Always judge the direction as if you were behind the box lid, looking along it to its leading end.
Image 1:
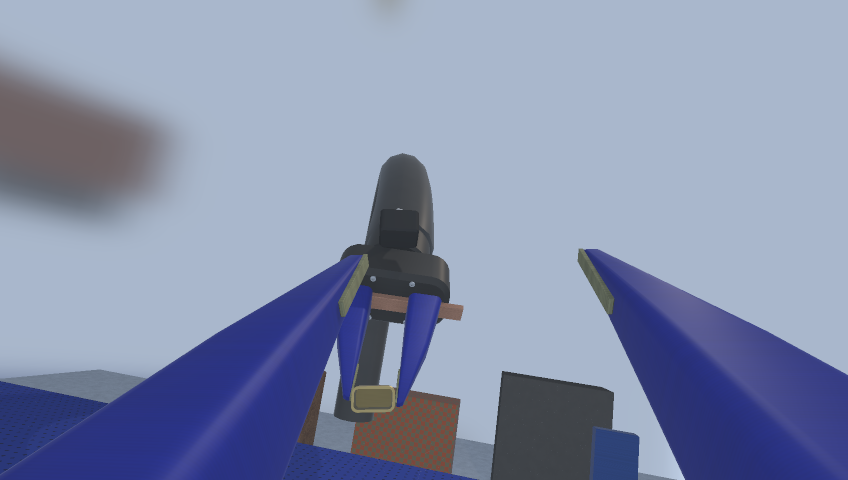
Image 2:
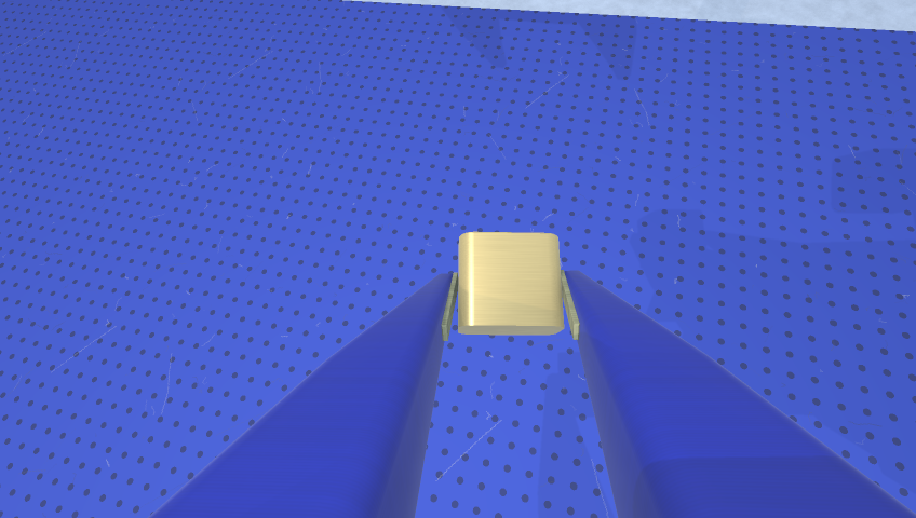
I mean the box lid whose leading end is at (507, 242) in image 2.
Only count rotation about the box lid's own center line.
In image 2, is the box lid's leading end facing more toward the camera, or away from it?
away
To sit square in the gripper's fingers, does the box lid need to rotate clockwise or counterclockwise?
counterclockwise
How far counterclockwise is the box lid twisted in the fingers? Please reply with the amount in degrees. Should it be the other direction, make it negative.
-8
